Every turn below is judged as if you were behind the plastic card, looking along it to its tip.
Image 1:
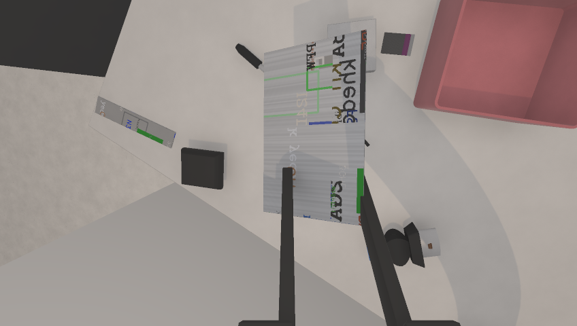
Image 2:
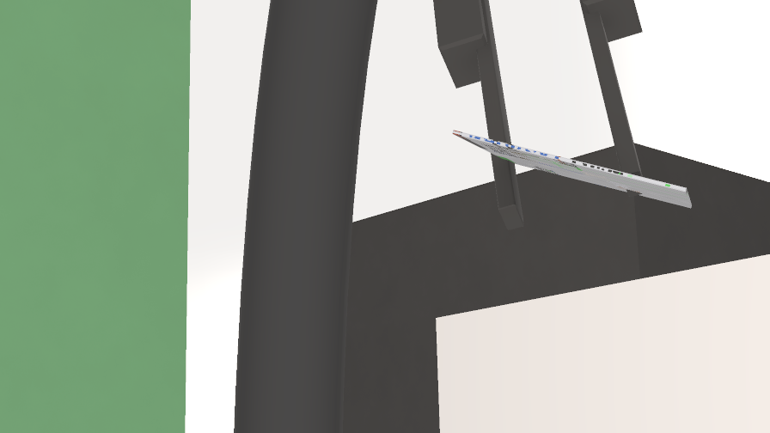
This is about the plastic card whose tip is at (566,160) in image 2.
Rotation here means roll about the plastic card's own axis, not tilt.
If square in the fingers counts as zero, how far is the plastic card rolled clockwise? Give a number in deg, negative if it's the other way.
-30
